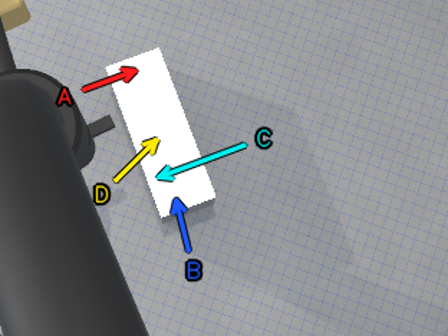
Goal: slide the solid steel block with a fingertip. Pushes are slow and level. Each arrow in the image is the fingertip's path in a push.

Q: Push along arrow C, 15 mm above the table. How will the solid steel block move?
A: It slides, and turns clockwise by about 40° (seen from above).
